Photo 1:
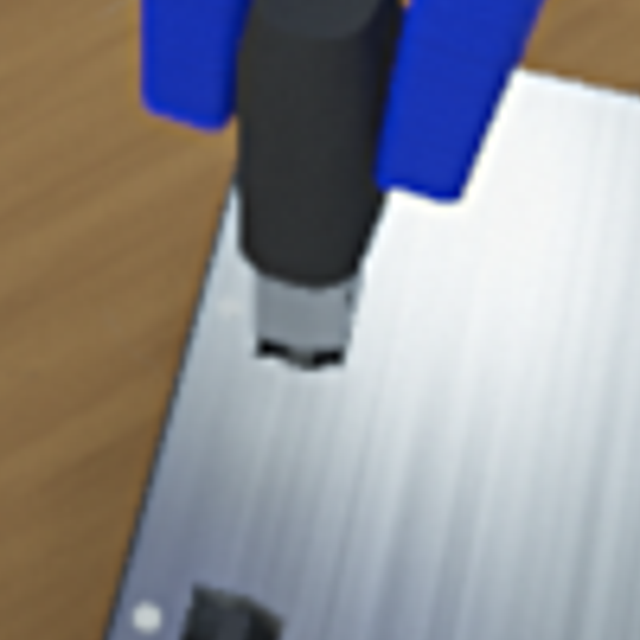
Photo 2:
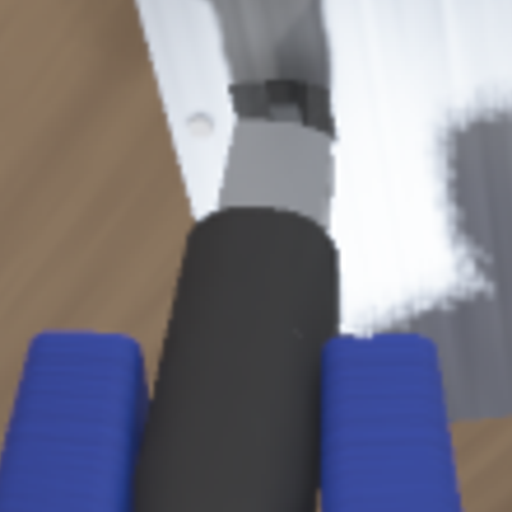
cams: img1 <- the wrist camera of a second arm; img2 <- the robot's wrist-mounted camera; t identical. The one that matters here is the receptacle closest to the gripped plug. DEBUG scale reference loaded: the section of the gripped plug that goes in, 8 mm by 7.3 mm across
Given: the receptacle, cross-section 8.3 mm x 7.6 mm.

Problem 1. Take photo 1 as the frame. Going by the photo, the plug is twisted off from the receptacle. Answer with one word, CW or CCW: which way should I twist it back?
CCW

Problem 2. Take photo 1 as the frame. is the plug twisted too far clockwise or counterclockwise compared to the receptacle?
clockwise

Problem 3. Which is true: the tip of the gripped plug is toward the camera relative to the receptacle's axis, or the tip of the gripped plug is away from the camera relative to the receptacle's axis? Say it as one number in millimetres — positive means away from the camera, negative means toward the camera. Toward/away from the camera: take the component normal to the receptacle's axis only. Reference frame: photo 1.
-0.7

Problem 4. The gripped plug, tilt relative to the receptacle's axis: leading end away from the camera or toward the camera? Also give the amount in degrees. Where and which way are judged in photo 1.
Toward, 2°

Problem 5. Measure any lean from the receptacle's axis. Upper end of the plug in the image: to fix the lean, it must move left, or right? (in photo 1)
right
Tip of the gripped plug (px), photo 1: [310, 312]
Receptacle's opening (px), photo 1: [306, 328]
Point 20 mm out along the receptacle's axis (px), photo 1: [332, 187]
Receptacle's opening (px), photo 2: [285, 119]
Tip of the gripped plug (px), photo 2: [286, 158]
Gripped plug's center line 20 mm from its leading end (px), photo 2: [251, 361]
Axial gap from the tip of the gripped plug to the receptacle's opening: 3.6 mm
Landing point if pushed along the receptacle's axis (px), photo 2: [287, 126]
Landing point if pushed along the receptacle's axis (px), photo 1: [305, 335]
